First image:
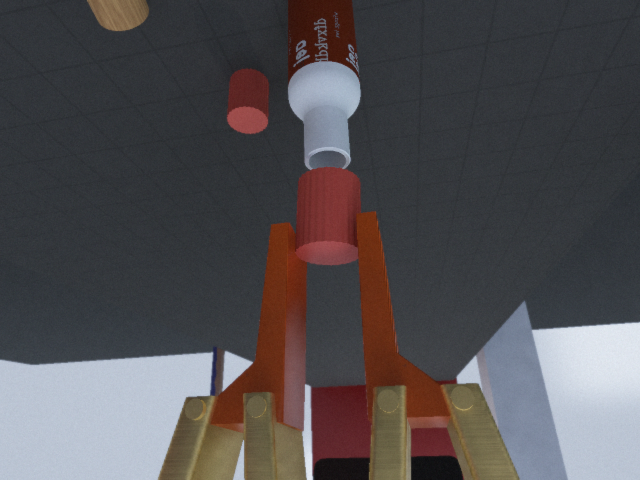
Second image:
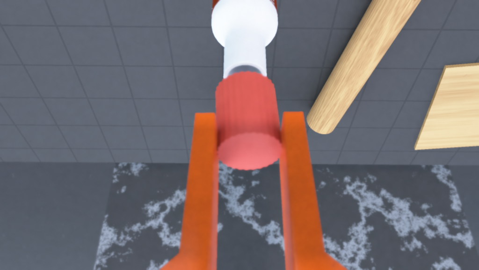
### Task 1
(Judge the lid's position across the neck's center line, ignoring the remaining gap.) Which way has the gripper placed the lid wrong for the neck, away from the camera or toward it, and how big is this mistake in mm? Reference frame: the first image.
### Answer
Away from the camera, 1.0 mm.

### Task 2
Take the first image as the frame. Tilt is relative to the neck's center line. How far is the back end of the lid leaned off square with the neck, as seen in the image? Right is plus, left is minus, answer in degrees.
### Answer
-3°
